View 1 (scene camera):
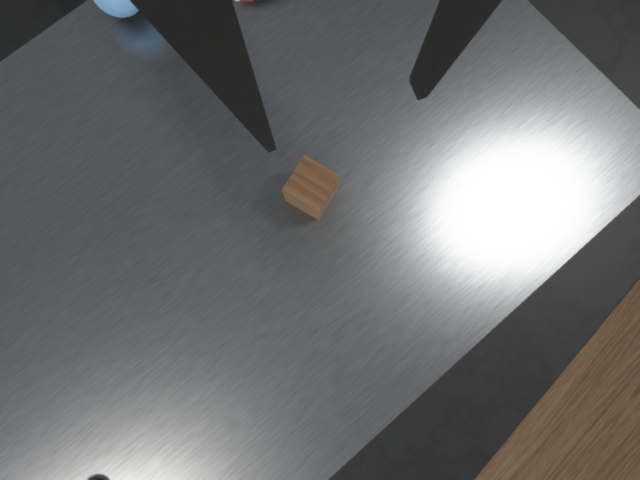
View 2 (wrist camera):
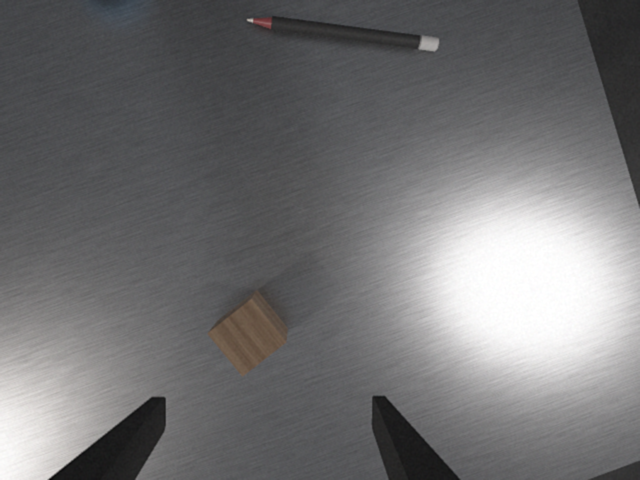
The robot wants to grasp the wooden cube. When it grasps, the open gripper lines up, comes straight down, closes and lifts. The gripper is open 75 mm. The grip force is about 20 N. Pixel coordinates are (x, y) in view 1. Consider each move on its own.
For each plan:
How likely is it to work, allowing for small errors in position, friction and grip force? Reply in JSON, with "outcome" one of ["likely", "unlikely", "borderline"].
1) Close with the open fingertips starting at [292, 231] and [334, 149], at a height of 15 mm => {"outcome": "likely"}
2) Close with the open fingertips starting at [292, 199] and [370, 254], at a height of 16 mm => {"outcome": "unlikely"}
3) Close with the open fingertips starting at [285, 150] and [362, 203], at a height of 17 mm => {"outcome": "likely"}
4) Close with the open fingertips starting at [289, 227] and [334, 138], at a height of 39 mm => {"outcome": "unlikely"}
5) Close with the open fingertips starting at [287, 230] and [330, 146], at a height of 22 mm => {"outcome": "likely"}
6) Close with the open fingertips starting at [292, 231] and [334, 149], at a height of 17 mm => {"outcome": "likely"}
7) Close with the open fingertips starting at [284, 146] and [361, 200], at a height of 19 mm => {"outcome": "likely"}
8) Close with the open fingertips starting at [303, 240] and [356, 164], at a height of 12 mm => {"outcome": "likely"}
